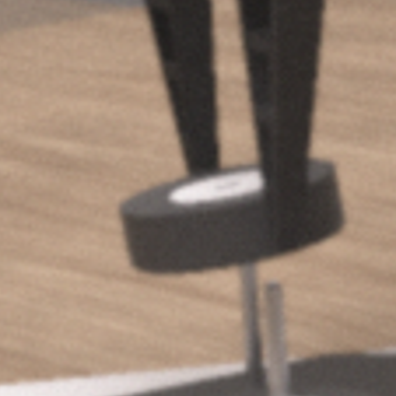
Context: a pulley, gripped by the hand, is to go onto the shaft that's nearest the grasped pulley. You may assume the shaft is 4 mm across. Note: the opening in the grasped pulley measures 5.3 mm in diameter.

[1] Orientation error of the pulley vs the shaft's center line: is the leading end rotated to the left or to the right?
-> Right
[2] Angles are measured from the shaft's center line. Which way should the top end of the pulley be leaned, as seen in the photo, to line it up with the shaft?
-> Right
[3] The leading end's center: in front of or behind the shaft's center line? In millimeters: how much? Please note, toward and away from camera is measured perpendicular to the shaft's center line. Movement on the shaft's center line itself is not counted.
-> Unclear from this view: somewhere between 4.0 mm in front and 9.0 mm behind. I'd look again from closer, or from another side.
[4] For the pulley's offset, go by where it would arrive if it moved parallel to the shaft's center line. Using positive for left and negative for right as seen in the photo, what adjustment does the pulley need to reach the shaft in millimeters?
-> -6.0 mm
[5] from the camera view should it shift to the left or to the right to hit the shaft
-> to the right
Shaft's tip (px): (272, 282)
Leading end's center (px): (238, 245)
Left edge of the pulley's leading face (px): (130, 266)
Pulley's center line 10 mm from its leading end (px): (228, 196)
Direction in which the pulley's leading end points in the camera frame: [0.19, 0.97, 0.15]
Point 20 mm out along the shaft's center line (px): (265, 181)
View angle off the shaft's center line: 77°
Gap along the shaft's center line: 7.2 mm
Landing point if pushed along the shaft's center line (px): (241, 281)
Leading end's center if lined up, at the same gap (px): (269, 246)
